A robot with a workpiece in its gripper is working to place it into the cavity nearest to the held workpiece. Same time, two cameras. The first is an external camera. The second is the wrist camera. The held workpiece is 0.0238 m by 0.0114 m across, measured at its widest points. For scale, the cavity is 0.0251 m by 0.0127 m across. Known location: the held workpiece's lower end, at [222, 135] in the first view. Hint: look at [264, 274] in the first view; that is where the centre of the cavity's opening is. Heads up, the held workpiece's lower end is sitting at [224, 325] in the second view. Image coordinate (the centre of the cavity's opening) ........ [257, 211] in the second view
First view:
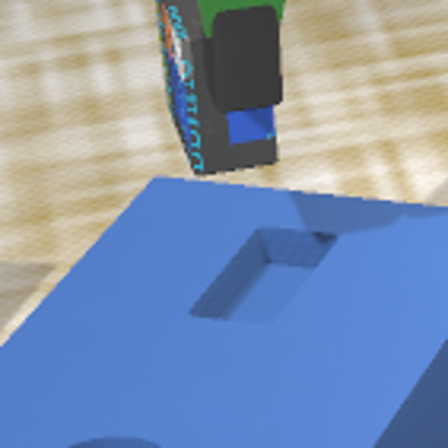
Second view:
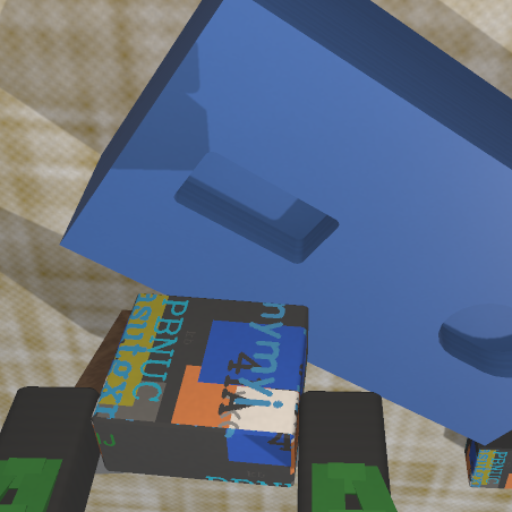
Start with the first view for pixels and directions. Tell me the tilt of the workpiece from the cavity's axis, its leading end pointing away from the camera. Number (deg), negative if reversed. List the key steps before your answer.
Leading end at [222, 135]
10 mm back along its center line: [214, 67]
If it were straight, that would be at [213, 69]
The difference has a component of 1.2 px away from the camera
At about 3.26 px/mm, that's 1.2 / 3.26 = 0.4 mm
Its rear end leans asin(0.4 / 10) = 2° that way, so its leading end points toward the camera
Answer: -2
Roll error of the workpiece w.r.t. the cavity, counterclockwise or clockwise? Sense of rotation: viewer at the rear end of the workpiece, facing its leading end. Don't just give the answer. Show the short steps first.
Across its leading end, its midline runs from [180, 142] to [263, 128]
Matched to the cavity, that would run from [184, 131] to [261, 139]
So it's rolled about 34° counterclockwise
Answer: counterclockwise
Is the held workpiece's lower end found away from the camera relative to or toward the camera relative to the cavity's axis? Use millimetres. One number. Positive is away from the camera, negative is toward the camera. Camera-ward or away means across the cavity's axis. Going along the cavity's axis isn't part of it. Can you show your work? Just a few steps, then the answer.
The first view: leading end at [222, 135], cavity at [264, 274]
The second view: leading end at [224, 325], cavity at [257, 211]
Let g be the gap along the axis, d the offset away from the first view's camera, and s the offset to the right in the first view
s ≈ -3.3 mm
In the first view it looks 19.3 mm out along the axis: 0.87 g + 0.49 d = 19.3
In the second view it looks -1.9 mm across the axis (right is positive): -1.0 d - 0.03 s = -1.9
Solving: g = 21.1 mm, d = 2.0 mm
Answer: 2.0
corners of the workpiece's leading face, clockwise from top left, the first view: [167, 107], [248, 94], [280, 164], [194, 178]
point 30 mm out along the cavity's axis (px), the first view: [239, 79]
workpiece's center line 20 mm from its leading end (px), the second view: [194, 455]
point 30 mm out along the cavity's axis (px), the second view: [232, 365]
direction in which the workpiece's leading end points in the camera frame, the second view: [0.09, -0.60, 0.80]
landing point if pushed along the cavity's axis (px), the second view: [243, 224]
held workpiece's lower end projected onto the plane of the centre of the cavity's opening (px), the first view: [240, 270]
